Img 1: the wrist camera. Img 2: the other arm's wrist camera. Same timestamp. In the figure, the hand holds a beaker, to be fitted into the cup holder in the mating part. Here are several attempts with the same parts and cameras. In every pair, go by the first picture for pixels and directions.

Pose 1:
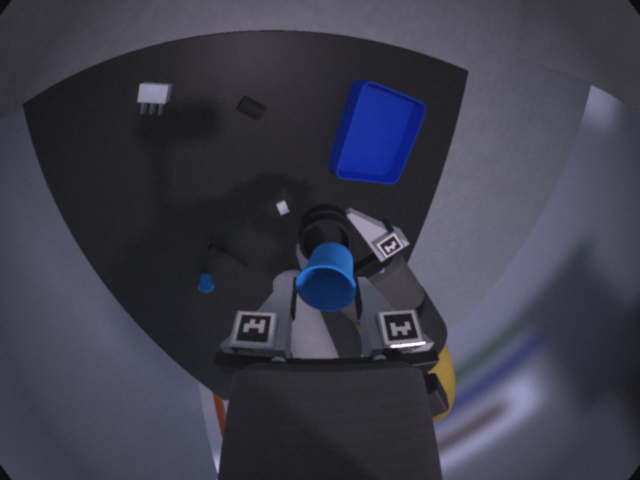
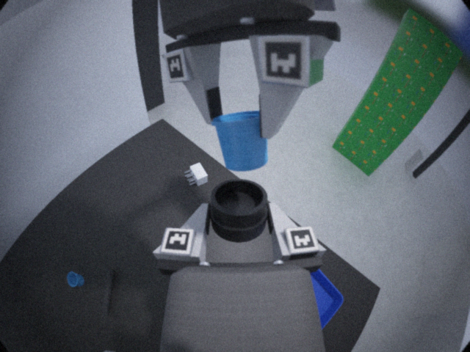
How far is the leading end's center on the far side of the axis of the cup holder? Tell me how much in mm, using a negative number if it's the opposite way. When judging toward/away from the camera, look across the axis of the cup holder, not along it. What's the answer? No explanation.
-2
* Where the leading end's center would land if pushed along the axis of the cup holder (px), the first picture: (330, 240)

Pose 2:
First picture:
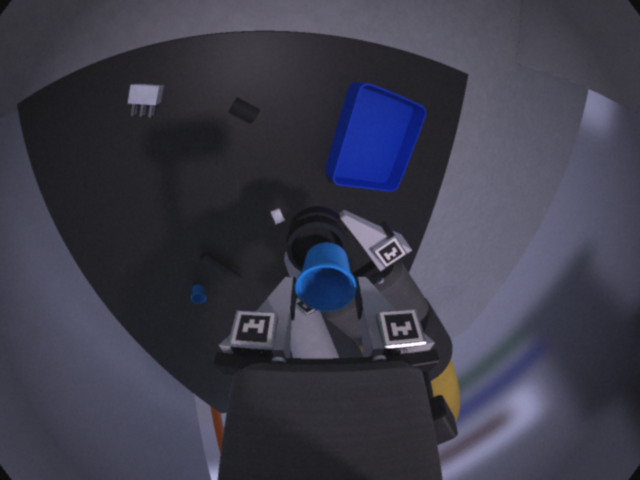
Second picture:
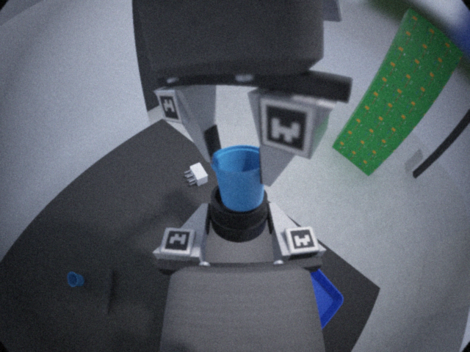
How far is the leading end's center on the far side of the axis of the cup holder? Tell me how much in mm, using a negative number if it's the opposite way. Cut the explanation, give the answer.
4
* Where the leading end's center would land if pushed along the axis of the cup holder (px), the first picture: (326, 257)

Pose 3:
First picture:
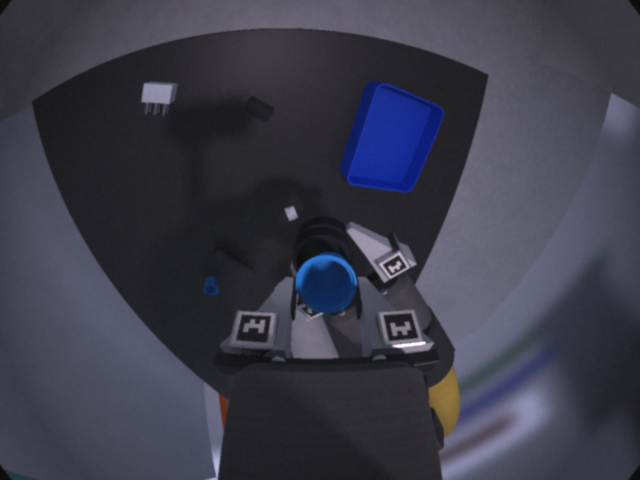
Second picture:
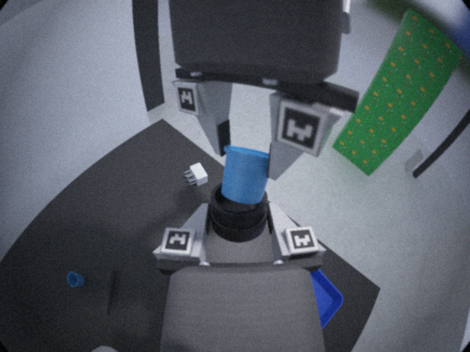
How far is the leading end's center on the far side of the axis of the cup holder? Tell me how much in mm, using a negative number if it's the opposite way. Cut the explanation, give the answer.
3
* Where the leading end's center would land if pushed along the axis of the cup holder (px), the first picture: (329, 267)

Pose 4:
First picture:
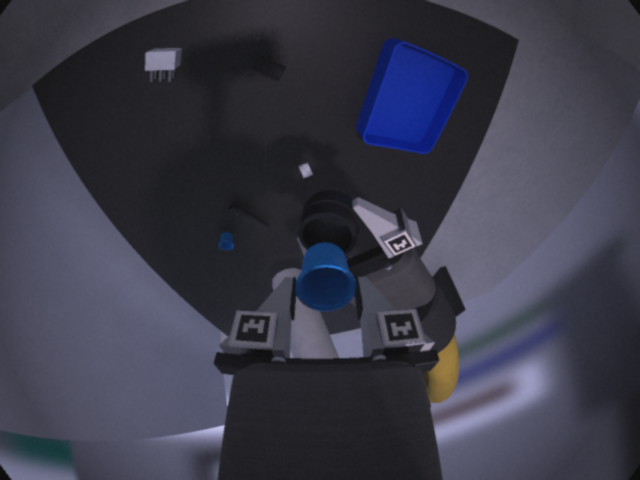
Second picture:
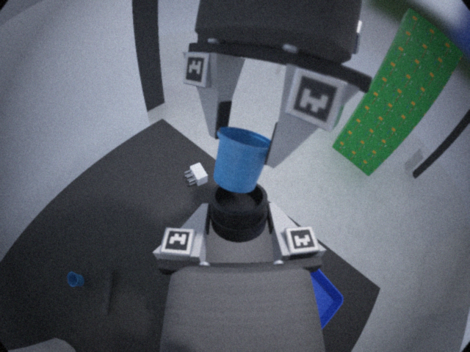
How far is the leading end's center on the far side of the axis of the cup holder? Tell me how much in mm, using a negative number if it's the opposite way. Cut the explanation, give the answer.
5
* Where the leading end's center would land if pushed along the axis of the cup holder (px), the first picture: (327, 244)

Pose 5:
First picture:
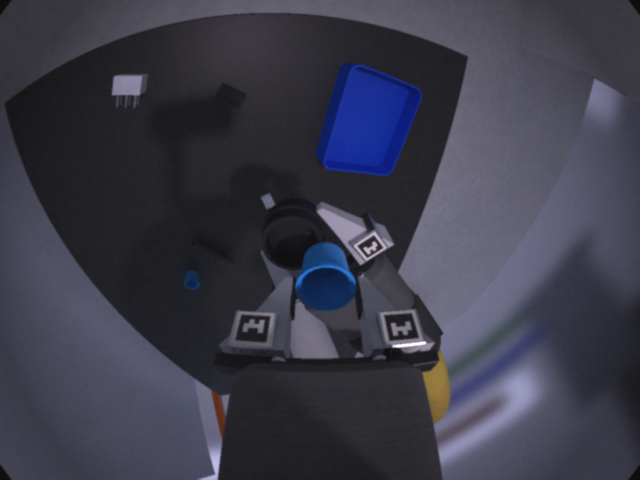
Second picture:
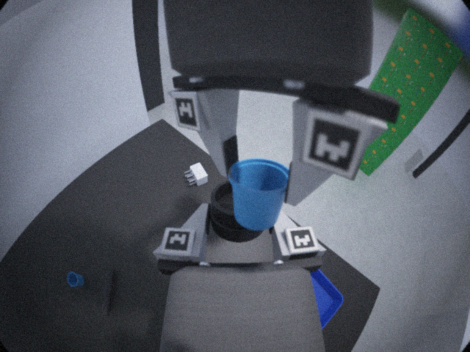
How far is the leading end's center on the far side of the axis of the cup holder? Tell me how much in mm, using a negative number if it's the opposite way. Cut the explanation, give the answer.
8
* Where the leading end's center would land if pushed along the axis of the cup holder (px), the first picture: (324, 258)

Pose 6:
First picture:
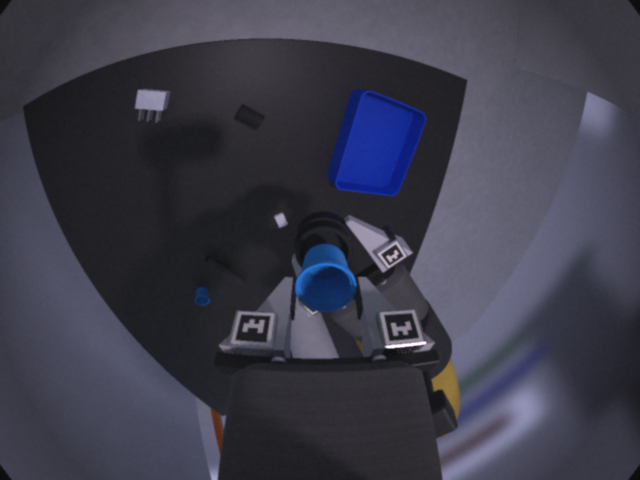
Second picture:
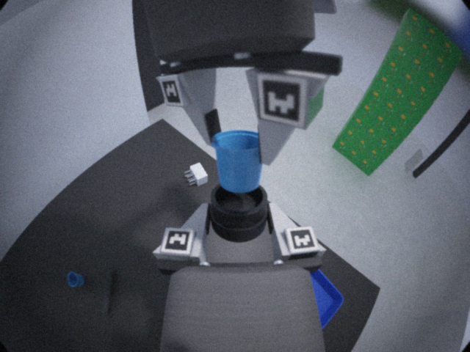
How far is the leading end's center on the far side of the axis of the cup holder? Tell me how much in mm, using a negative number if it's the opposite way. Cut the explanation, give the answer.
0
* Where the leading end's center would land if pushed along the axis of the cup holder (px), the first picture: (324, 253)
